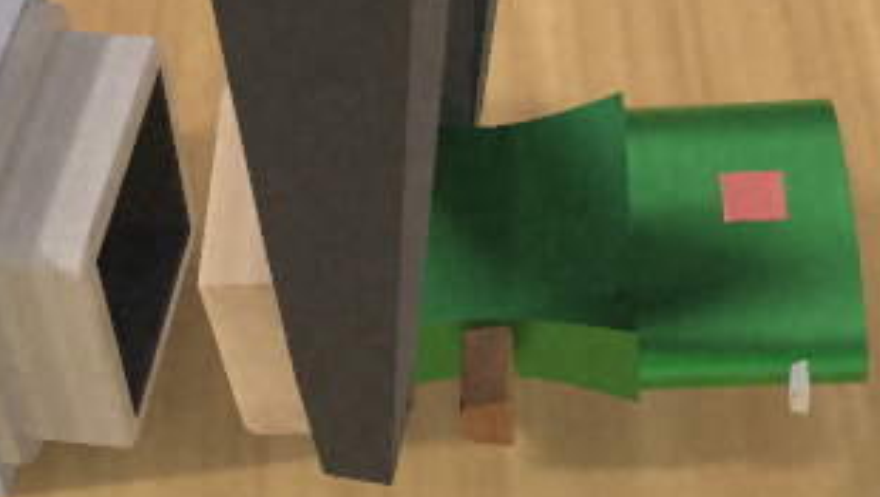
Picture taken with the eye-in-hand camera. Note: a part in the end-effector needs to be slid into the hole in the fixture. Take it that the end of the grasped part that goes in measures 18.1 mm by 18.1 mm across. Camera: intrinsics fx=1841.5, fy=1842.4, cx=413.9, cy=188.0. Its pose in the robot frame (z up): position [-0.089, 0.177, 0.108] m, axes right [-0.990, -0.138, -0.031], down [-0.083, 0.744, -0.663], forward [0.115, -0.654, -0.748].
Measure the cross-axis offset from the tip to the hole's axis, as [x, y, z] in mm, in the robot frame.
[0.0, -4.0, -4.2]
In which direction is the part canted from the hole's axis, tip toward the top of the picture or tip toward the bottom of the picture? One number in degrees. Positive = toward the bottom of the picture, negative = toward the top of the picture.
7
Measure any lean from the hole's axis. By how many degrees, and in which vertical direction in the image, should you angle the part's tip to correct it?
7° up
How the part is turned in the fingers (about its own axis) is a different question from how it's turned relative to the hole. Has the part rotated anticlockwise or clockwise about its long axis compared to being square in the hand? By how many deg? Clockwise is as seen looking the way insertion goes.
Anticlockwise, 3°
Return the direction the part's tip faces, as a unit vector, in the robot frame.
[0.99, 0.10, -0.07]
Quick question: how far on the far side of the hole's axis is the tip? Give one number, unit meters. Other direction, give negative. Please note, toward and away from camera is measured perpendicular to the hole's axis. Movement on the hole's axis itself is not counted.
-0.0057
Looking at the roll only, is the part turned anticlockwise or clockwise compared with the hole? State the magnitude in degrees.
Anticlockwise, 2°
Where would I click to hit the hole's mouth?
(148, 244)
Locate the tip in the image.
(233, 258)
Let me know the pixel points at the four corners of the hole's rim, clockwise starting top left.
(159, 71), (189, 230), (136, 415), (98, 260)
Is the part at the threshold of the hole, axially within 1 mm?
No
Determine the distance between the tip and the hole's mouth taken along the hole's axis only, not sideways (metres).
0.0078 m
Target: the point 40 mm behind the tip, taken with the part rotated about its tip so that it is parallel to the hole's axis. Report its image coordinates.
(803, 309)
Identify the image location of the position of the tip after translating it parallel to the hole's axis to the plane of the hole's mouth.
(127, 249)
